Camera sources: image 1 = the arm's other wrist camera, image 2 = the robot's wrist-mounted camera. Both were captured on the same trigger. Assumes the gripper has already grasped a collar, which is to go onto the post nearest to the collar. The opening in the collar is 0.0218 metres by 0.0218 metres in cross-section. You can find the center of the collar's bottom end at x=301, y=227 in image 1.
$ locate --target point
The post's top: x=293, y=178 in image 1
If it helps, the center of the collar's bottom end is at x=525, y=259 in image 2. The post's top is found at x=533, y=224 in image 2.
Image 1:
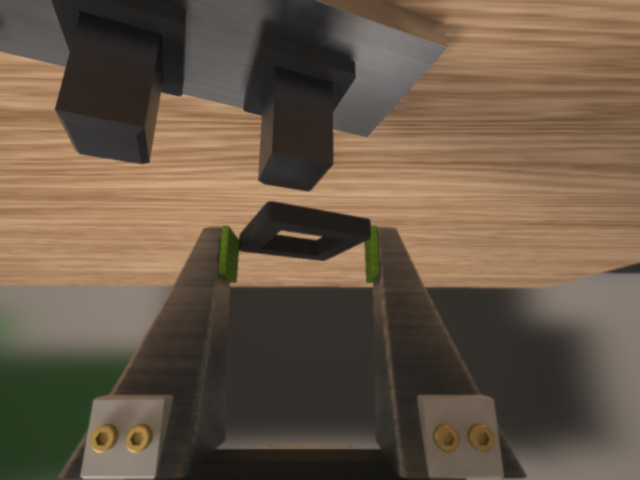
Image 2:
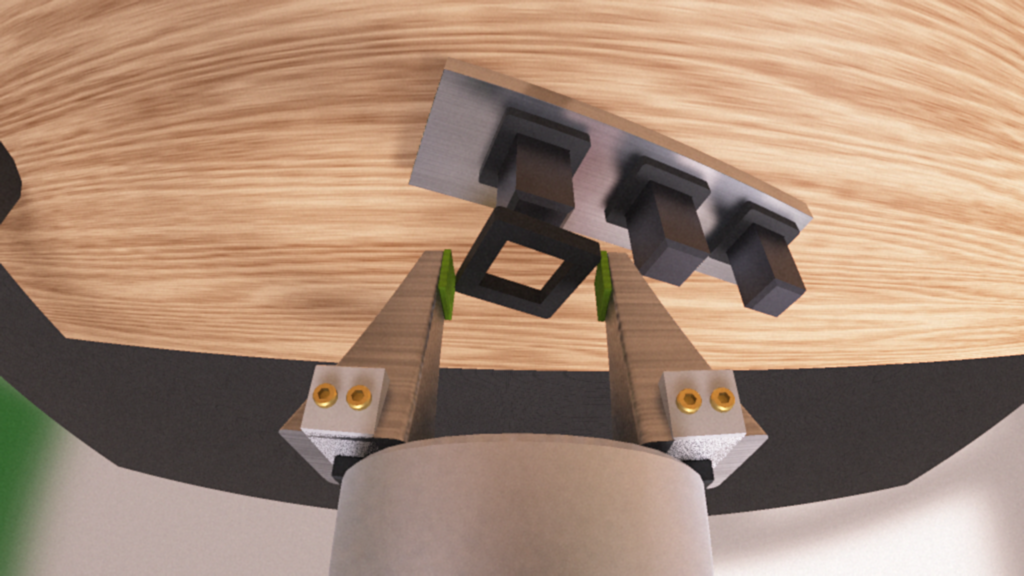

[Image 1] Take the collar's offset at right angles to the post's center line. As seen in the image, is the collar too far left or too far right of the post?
Too far right
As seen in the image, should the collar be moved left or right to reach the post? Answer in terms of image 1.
Left
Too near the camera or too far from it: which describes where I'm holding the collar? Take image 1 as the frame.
Too far from it.
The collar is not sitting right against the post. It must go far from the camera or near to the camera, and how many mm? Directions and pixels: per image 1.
Near to the camera, by 1.2 mm.
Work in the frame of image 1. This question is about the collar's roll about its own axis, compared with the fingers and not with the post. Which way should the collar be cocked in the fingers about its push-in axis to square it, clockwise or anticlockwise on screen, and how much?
anticlockwise, 26°
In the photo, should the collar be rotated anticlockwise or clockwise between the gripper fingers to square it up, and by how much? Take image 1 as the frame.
It should be rotated 26° anticlockwise between the fingers.
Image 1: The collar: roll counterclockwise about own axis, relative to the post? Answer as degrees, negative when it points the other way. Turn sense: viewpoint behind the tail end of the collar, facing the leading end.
-5
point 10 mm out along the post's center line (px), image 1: x=293, y=204
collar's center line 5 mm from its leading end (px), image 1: x=301, y=241
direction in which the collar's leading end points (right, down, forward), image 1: [0.00, -0.95, 0.30]
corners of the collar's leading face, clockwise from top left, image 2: x=496, y=203, x=601, y=242, x=548, y=305, x=454, y=276
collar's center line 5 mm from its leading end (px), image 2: x=525, y=272
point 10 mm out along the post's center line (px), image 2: x=533, y=245
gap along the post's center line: 17.6 mm
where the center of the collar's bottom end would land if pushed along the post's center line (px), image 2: x=525, y=221
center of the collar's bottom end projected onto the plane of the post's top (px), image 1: x=302, y=180
